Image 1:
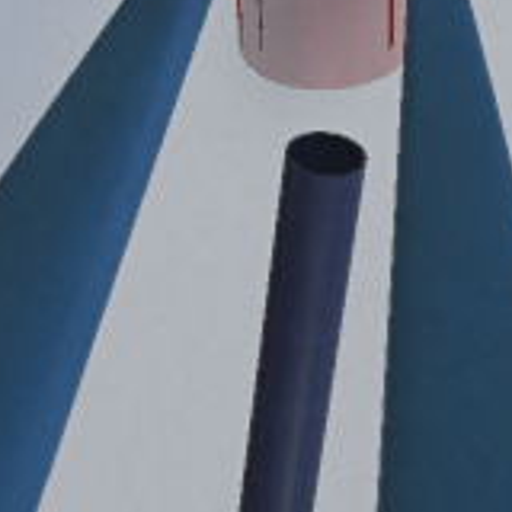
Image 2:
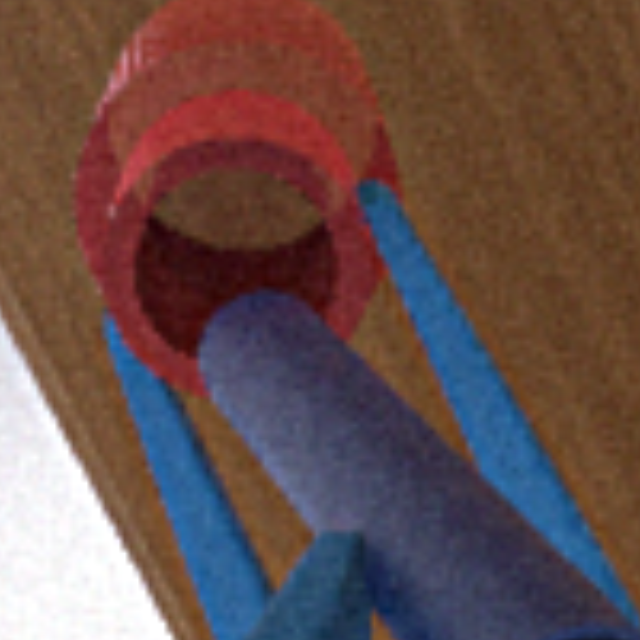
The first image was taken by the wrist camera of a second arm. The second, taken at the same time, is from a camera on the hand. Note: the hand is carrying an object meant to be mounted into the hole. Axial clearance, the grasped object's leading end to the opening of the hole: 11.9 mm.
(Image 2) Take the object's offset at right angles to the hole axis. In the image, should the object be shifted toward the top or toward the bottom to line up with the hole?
Toward the top
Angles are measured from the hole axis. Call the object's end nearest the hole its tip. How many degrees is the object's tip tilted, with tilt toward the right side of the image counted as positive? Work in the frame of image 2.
-9°
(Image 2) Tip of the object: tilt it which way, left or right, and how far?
9° to the right
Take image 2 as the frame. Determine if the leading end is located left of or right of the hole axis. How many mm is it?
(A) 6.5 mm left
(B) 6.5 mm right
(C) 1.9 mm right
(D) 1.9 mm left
C
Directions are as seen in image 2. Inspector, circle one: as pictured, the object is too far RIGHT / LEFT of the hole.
Right
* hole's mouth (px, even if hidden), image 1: (327, 40)
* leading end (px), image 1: (326, 154)
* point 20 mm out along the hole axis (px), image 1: (332, 186)
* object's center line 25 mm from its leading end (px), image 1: (300, 335)
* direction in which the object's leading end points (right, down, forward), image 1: [0.15, -0.91, -0.39]
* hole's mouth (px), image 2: (236, 269)
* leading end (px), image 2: (265, 357)
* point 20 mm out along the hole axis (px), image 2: (234, 316)
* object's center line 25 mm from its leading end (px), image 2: (331, 431)
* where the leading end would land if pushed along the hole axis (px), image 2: (265, 327)
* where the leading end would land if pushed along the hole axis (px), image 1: (323, 64)
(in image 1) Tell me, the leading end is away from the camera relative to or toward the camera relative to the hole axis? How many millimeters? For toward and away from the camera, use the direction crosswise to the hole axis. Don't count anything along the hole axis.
toward, 4.6 mm
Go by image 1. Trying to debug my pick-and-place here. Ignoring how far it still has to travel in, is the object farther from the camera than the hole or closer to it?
Closer
